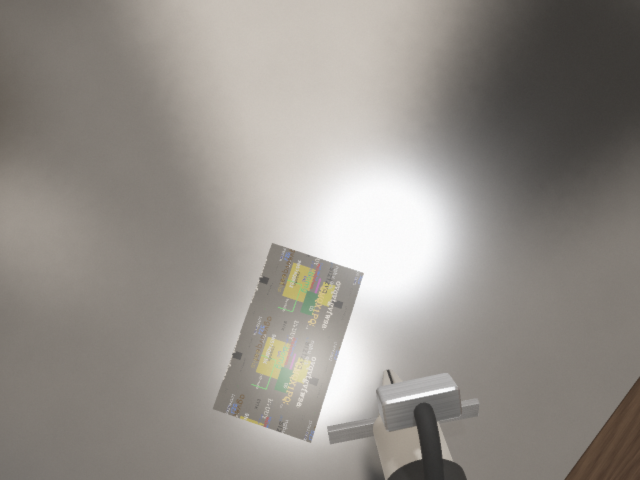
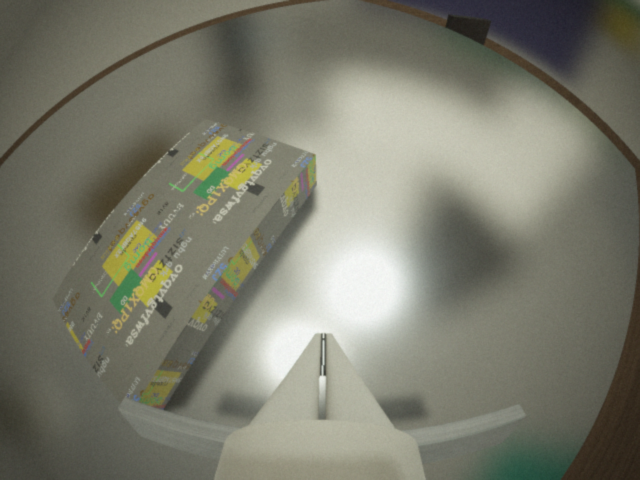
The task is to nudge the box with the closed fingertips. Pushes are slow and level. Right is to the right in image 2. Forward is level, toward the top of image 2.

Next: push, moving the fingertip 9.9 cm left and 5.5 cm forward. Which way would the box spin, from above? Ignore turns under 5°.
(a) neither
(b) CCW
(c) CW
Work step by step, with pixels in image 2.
The push goes from (323, 335) to (159, 231).
In image 2, it goes mostly left.
The center of mass is at (172, 240). Projected to the push's height, it's at (177, 245).
The push's line passes through the center of mass.
Pushing left, through the center of mass, slides it with almost no turn.
Answer: a

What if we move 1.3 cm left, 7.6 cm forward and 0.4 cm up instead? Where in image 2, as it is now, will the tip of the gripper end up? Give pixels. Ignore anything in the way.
(300, 195)
